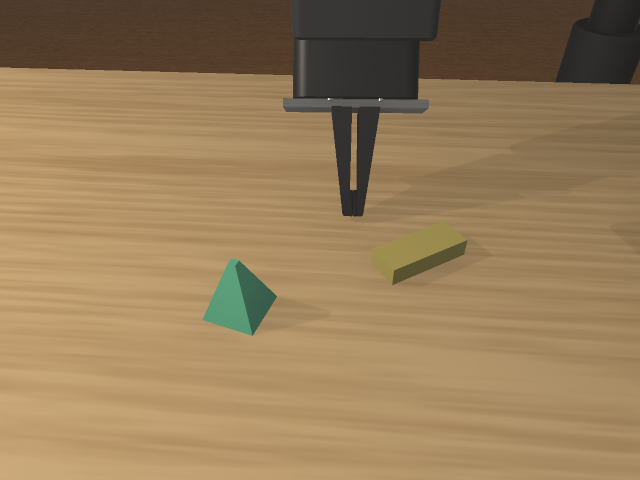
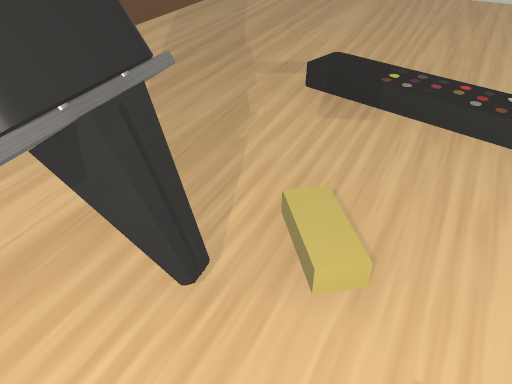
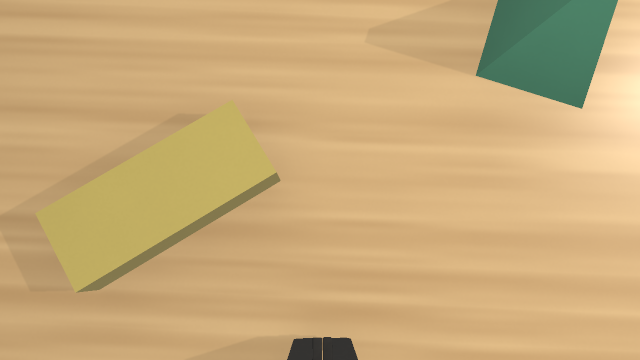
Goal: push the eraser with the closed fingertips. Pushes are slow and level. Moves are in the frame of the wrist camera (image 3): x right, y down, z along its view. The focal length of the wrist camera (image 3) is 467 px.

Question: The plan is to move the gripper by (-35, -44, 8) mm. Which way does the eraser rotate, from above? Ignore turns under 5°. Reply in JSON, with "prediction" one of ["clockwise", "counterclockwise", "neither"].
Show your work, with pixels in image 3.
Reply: The push goes from (322, 345) to (195, 174).
In image 3, it goes mostly up.
The center of mass is at (164, 196).
The push's line passes right of the center of mass.
Pushing up, right of the center of mass, turns it counterclockwise.
Answer: {"prediction": "counterclockwise"}

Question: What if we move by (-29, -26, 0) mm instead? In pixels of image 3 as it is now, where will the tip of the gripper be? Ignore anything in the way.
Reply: (207, 244)
